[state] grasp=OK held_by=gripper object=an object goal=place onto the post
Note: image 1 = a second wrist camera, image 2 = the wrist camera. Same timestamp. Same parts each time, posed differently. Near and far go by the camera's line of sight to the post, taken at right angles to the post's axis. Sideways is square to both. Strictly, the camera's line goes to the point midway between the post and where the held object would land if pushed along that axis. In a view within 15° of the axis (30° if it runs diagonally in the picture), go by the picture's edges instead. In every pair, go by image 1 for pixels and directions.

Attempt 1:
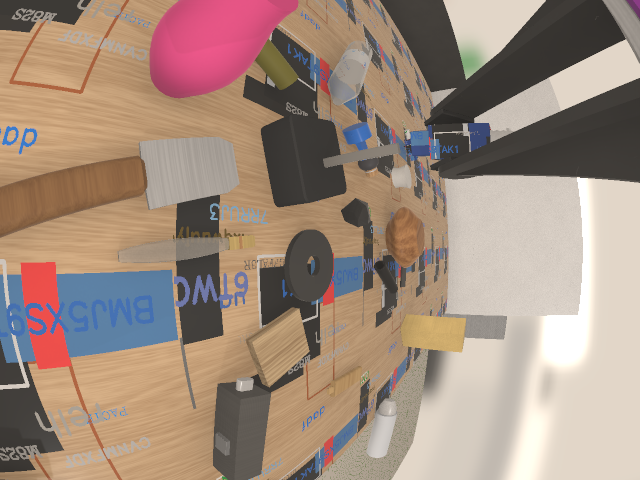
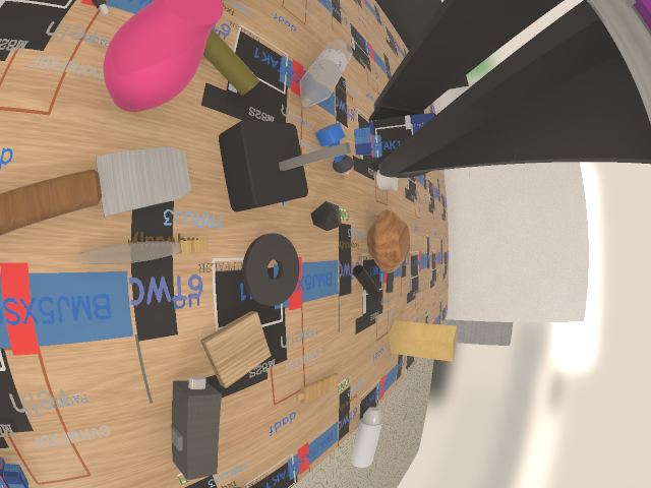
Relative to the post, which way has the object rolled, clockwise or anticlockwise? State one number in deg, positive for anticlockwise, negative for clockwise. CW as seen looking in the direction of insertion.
-1
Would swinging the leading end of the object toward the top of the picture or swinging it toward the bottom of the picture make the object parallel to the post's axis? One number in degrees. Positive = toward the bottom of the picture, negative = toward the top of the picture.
6
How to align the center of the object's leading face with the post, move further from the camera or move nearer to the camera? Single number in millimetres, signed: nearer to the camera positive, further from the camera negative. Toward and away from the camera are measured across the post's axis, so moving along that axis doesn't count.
-6
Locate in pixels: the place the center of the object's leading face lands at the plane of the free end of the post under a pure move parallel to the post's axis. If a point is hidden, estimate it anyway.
(395, 147)

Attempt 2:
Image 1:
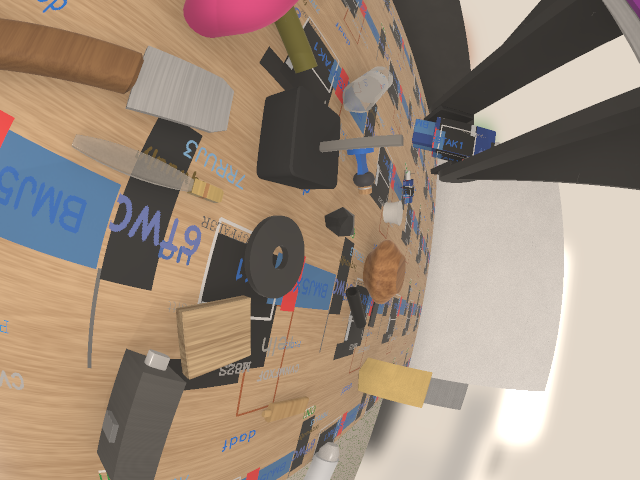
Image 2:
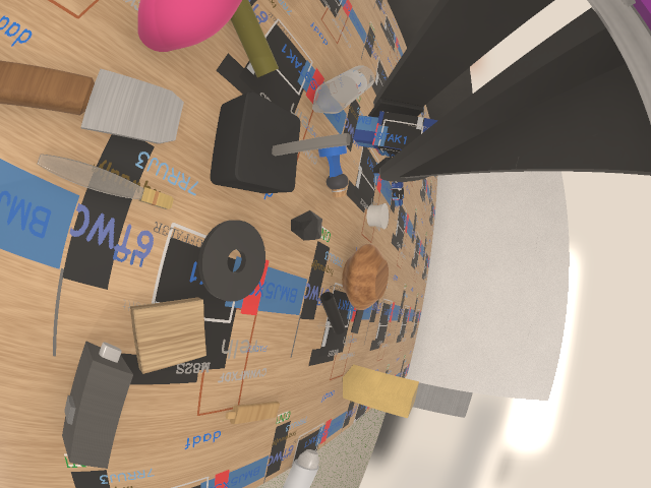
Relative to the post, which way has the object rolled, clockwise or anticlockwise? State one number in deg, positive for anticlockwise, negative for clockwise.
0
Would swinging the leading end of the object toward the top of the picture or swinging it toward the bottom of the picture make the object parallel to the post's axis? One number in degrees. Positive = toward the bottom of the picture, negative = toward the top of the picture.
14
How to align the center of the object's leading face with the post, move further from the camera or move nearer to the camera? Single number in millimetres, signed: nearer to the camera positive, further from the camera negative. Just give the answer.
-2
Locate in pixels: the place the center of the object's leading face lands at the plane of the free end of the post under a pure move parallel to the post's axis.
(401, 133)

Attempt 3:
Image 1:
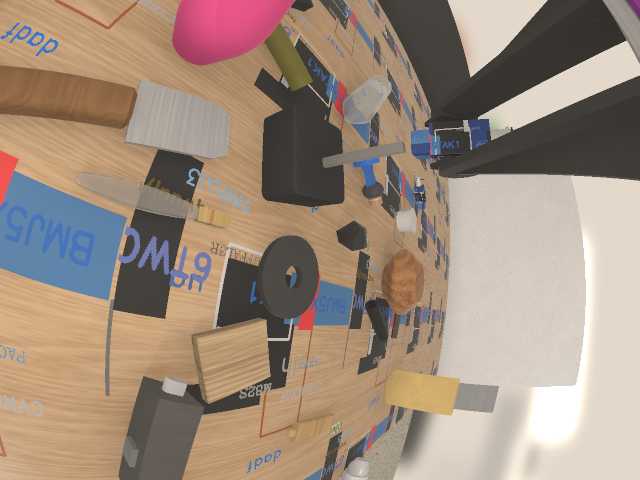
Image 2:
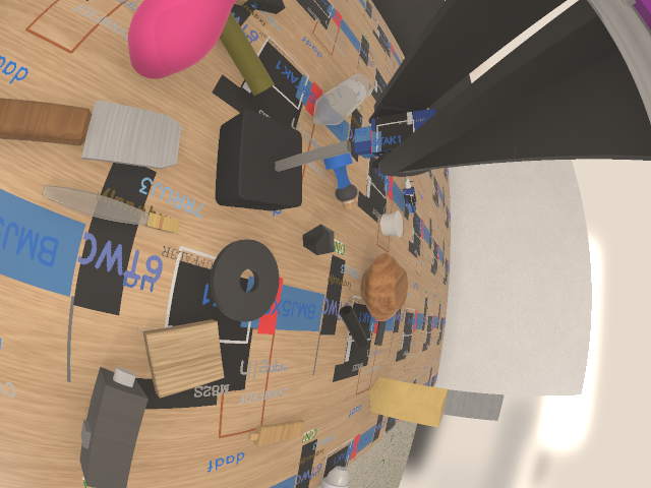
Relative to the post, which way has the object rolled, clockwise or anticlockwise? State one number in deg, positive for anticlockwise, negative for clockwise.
0
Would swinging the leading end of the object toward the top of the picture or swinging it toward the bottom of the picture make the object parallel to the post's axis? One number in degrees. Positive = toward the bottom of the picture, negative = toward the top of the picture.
4
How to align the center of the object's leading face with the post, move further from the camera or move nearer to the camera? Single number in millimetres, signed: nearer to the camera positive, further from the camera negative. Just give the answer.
2
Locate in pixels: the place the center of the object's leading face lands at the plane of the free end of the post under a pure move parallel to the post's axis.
(405, 146)

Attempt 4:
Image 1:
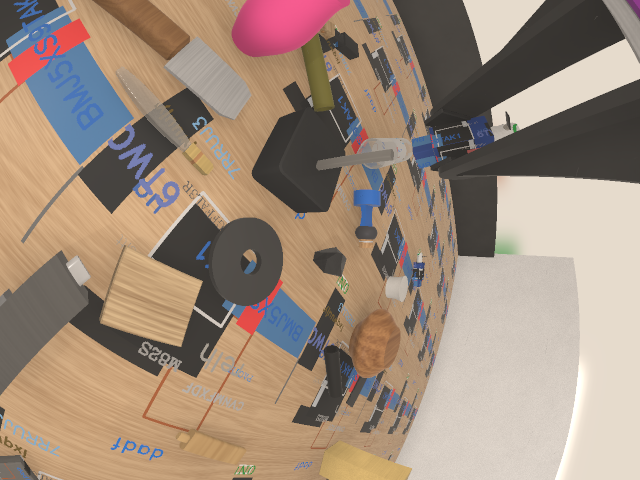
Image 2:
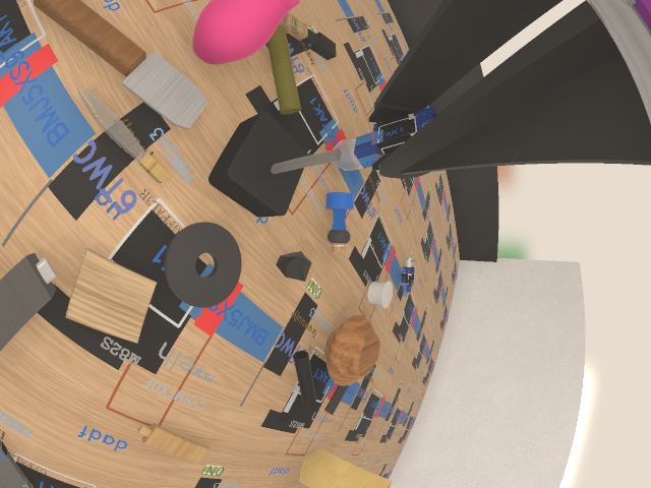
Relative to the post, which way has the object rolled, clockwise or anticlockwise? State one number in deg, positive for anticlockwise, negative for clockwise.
-6
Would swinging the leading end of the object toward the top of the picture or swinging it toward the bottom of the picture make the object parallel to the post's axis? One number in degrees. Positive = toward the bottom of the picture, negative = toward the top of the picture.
-8
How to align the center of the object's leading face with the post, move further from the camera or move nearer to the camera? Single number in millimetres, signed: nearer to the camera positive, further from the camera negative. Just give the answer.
-1
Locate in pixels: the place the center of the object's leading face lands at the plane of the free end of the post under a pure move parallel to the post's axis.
(391, 156)

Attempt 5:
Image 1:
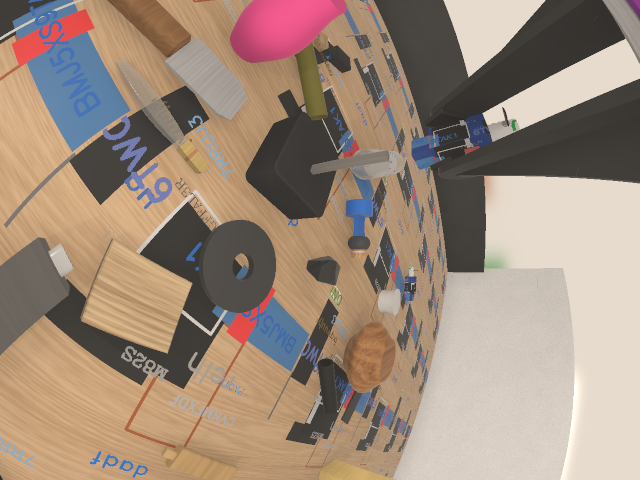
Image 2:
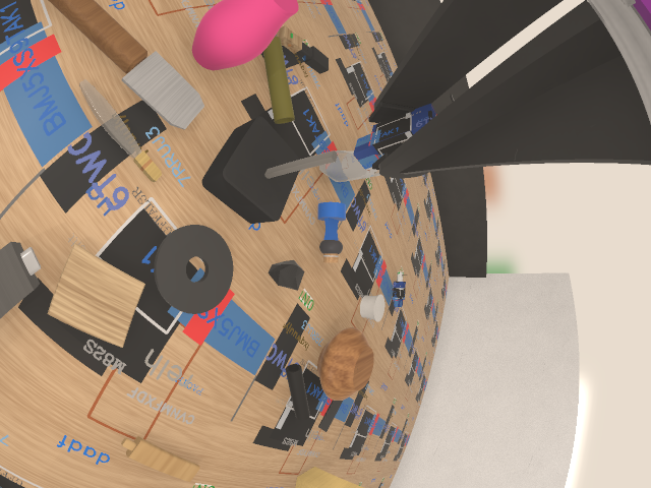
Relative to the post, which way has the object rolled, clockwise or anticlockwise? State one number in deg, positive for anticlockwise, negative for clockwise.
-3
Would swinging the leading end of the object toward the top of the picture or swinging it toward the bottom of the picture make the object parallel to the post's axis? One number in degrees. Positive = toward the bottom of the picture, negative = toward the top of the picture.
-8
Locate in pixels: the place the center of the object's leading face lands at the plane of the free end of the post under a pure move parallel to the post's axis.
(388, 158)

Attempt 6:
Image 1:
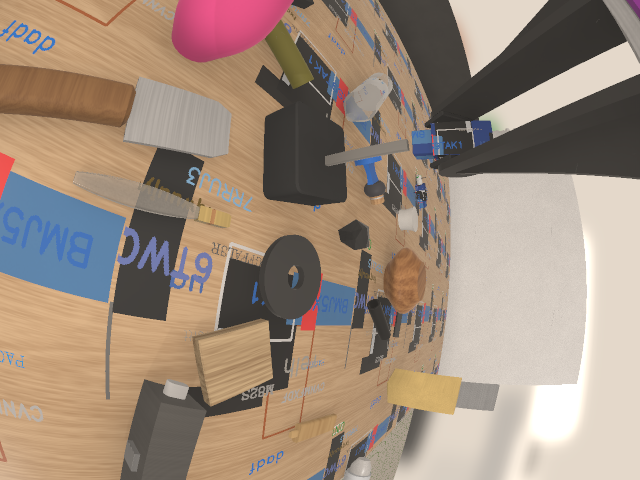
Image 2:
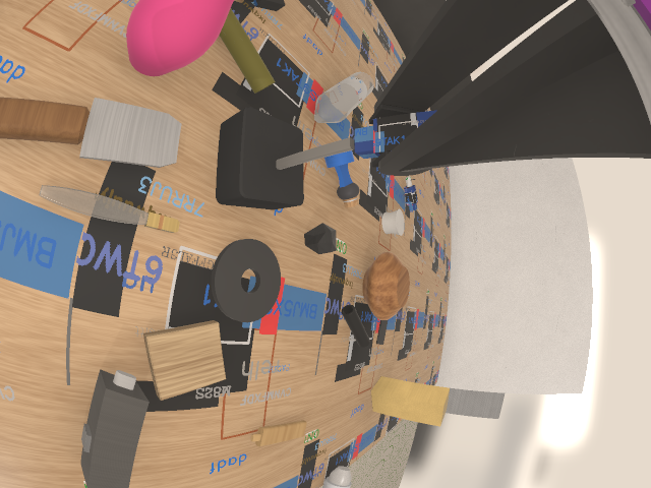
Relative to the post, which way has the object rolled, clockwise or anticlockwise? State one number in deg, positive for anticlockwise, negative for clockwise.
0
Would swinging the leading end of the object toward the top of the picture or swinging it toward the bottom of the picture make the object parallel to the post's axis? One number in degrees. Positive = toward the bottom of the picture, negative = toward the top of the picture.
5
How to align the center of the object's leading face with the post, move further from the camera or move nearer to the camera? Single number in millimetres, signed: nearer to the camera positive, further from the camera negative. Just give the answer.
2
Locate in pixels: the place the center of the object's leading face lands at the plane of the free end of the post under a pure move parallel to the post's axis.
(409, 146)
